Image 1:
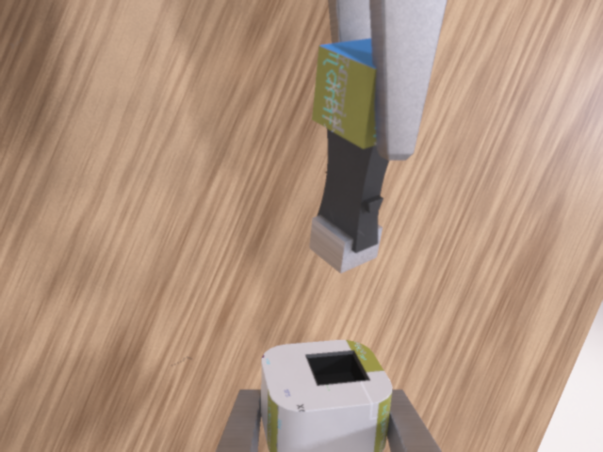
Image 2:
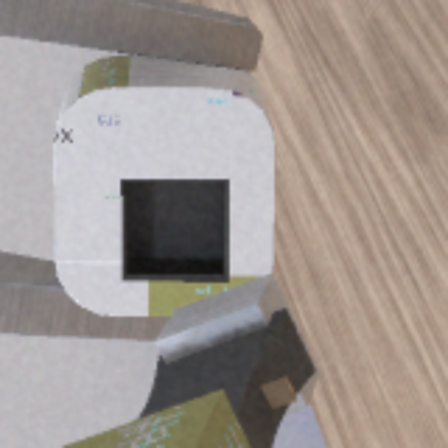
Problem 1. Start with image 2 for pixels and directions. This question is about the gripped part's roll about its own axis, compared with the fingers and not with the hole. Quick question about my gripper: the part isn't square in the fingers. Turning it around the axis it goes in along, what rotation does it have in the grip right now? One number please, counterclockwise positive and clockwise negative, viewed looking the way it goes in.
26°
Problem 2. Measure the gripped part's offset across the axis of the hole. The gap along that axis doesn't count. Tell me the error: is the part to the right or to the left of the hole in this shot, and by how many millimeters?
To the right, 7.4 millimeters
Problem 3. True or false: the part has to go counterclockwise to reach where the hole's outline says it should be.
False.
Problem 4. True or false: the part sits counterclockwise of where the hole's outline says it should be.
True.
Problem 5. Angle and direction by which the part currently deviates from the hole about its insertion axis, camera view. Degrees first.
26° counterclockwise
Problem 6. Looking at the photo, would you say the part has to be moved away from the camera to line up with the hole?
No
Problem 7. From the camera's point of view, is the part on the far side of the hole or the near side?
The far side
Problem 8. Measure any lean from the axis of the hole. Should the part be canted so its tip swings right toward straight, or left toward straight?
Left
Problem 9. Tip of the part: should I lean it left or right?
Left.
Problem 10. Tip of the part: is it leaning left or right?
Right.
